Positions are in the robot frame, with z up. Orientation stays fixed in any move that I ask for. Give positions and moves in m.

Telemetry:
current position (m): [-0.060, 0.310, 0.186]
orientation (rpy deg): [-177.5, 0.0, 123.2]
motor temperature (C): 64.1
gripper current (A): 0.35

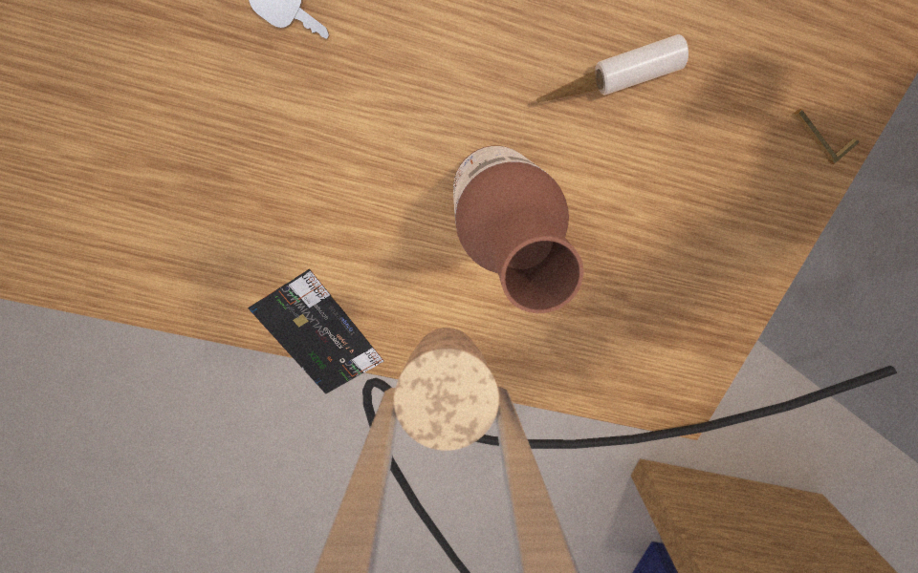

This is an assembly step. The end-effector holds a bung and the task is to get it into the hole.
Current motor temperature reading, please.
64.1 C
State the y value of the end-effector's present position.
0.310
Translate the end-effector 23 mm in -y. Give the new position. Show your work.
Now at [-0.060, 0.310, 0.186]
Move by [0.000, -0.023, 0.000]
x: -0.060 + 0.000 = -0.060
y: 0.310 - 0.023 = 0.287
z: 0.186 + 0.000 = 0.186
Final answer: [-0.060, 0.287, 0.186]
